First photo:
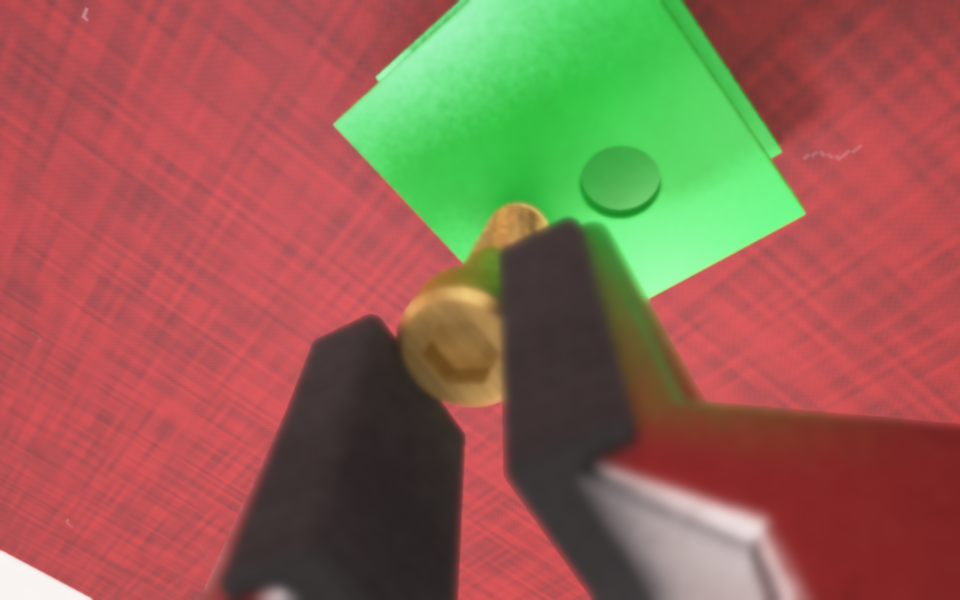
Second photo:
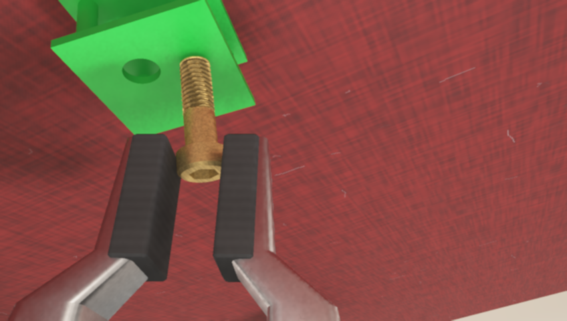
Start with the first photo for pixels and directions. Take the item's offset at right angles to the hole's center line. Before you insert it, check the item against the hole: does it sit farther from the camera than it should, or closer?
Farther
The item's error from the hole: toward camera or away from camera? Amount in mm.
Away from camera, 8.2 mm.
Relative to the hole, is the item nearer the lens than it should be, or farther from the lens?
Farther
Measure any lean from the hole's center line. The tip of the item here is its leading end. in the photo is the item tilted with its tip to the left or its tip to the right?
right
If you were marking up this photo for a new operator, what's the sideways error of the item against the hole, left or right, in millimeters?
Left, 11.1 mm
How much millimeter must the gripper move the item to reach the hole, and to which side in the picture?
11.1 mm to the right
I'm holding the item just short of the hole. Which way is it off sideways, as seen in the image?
Left.
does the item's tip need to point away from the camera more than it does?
no
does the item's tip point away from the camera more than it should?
yes
